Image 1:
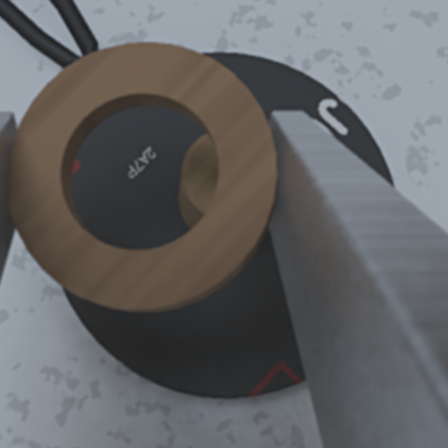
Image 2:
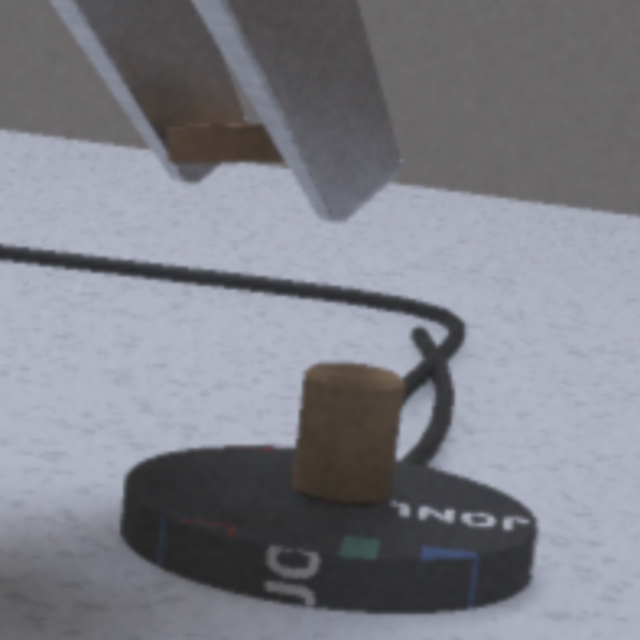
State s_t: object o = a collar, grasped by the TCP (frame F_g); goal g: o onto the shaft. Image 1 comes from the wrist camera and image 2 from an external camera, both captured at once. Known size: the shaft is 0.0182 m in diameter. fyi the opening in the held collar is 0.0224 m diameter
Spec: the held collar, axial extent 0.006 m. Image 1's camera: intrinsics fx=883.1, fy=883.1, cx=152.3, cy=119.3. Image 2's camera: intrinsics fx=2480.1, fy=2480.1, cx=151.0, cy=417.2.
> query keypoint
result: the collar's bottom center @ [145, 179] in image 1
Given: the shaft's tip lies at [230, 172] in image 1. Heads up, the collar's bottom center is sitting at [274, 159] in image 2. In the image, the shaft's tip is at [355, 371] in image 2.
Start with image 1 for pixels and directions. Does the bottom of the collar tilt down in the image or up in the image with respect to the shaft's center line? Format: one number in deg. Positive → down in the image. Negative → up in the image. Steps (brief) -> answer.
Bottom at [145, 179]
10 mm back along its center line: [134, 163]
If it were straight, that would be at [145, 160]
The difference has a component of 3.3 px down in the image
At about 7.12 px/mm, that's 3.3 / 7.12 = 0.5 mm
Its upper end leans asin(0.5 / 10) = 3° that way, so its bottom points up in the image
So: -3
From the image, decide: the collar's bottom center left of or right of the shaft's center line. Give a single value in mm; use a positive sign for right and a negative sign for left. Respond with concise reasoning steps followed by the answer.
Bottom at [145, 179], shaft at [230, 172]
Gap along the axis ≈ 35.6 mm
Pushed straight on, it lands at [147, 229]
Its miss has a component of 83.6 px left
Scale that way ≈ 5.38 px/mm
Offset = 83.6 / 5.38 = 15.5 mm
So: -15.5
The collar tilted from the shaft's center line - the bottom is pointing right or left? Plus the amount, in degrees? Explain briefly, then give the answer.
Bottom at [145, 179]
10 mm back along its center line: [134, 163]
If it were straight, that would be at [145, 160]
The difference has a component of 11.2 px left
At about 7.4 px/mm, that's 11.2 / 7.4 = 1.5 mm
Its upper end leans asin(1.5 / 10) = 9° that way, so its bottom points right
So: Right, 9°
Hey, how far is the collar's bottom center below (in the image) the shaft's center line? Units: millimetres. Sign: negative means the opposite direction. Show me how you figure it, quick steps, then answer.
Bottom at [145, 179], shaft at [230, 172]
Gap along the axis ≈ 35.6 mm
Pushed straight on, it lands at [147, 229]
Its miss has a component of 56.9 px down in the image
Scale that way ≈ 5.25 px/mm
Offset = 56.9 / 5.25 = 10.8 mm
So: 10.8
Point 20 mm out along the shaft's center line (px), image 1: [240, 140]
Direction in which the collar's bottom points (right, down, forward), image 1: [0.15, 0.27, 0.95]
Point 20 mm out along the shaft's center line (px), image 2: [368, 261]
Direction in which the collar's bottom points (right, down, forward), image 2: [0.03, 0.99, 0.13]
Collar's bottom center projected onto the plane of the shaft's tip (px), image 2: [253, 355]
